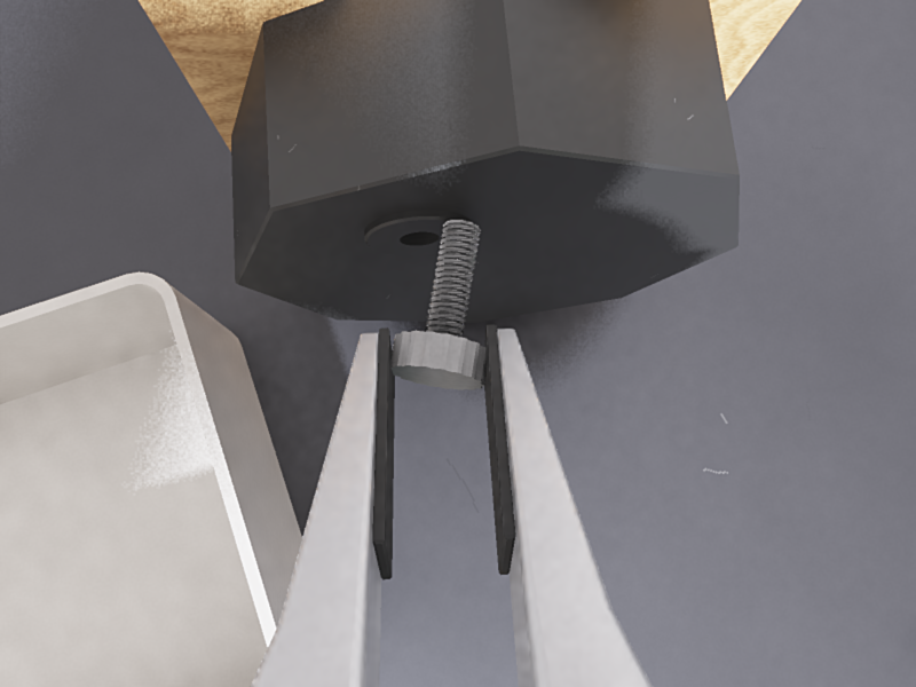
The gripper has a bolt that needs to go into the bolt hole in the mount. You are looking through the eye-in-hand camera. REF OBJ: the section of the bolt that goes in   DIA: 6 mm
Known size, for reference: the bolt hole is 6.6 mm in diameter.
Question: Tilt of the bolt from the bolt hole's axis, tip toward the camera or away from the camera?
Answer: away

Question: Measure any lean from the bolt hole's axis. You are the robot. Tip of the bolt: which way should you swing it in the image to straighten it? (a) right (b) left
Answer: b

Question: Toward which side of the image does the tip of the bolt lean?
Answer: Right

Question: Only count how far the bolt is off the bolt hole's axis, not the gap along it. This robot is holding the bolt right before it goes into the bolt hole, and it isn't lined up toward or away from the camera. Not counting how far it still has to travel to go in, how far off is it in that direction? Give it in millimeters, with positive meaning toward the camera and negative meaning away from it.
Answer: +6.1 mm

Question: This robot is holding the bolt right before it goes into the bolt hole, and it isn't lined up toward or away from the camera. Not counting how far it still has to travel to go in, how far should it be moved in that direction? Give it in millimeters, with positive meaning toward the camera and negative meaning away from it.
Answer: -6.1 mm

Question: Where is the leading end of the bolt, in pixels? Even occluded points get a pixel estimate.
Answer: [462, 227]

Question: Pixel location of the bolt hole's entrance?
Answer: [419, 239]

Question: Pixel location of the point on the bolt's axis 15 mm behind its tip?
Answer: [446, 318]

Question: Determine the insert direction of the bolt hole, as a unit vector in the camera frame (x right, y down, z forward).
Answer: [-0.09, -0.98, 0.19]

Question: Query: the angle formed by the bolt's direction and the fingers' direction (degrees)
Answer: 26

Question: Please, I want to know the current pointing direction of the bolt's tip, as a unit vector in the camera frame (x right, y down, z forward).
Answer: [0.16, -0.96, 0.24]

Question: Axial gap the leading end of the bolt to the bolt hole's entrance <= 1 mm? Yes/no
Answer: yes

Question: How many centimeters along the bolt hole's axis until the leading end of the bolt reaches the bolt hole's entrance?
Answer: 0.08 cm

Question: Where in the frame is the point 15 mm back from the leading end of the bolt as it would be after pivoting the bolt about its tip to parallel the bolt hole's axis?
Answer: [470, 320]

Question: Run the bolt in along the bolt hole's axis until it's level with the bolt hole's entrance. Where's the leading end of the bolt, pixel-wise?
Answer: [461, 222]

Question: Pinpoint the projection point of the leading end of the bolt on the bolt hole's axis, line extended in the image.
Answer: [419, 243]

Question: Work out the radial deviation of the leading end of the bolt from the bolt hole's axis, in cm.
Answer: 0.93
